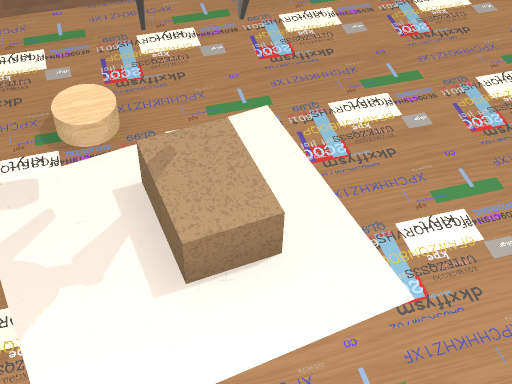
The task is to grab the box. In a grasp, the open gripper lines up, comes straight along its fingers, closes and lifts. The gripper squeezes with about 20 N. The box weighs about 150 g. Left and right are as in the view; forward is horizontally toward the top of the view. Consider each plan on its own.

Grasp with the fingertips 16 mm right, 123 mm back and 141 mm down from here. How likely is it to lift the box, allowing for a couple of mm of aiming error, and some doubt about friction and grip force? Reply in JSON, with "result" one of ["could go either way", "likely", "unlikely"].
{"result": "unlikely"}

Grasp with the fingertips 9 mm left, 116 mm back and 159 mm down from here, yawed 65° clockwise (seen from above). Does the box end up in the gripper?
No

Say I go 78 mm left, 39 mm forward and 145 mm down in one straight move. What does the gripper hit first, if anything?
Nothing
